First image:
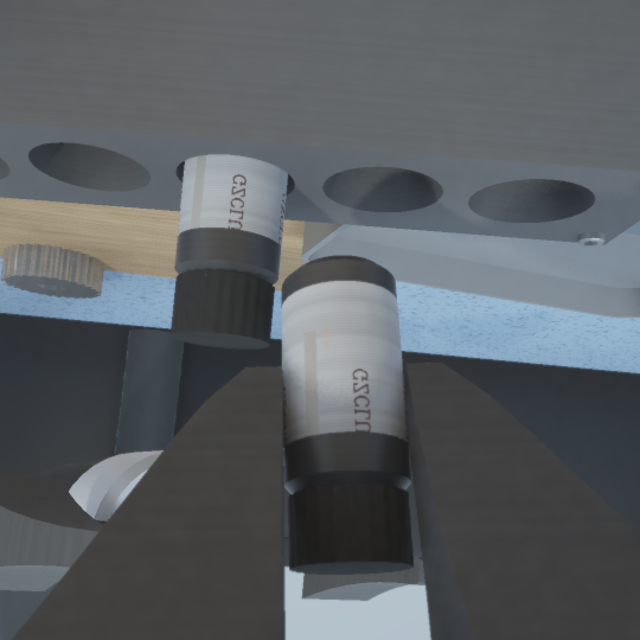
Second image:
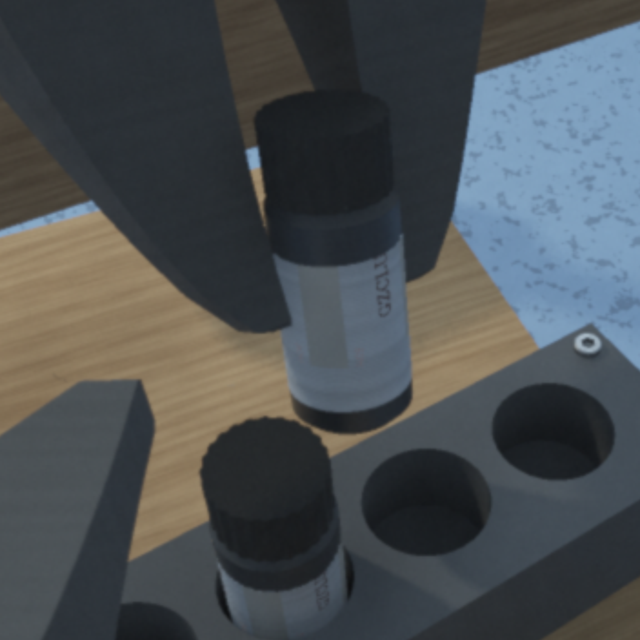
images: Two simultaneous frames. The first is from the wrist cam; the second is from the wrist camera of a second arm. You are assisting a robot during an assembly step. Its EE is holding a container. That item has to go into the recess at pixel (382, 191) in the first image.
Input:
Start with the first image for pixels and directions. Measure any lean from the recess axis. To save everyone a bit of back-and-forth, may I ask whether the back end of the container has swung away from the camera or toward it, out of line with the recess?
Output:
Toward
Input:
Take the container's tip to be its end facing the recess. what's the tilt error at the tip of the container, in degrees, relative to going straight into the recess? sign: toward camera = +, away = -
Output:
-15°
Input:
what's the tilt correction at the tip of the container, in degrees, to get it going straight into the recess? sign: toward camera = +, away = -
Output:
+15°
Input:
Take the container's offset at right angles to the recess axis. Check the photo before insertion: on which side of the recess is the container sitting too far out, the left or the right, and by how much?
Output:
The left, 7.4 mm
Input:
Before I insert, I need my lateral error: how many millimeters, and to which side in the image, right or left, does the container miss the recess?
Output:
7.4 mm, left
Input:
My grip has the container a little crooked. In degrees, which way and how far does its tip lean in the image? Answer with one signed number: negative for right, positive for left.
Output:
7°
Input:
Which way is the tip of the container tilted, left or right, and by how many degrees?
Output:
Left, 7 degrees
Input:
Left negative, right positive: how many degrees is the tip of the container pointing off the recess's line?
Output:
-7°
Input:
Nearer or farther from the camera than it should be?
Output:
nearer
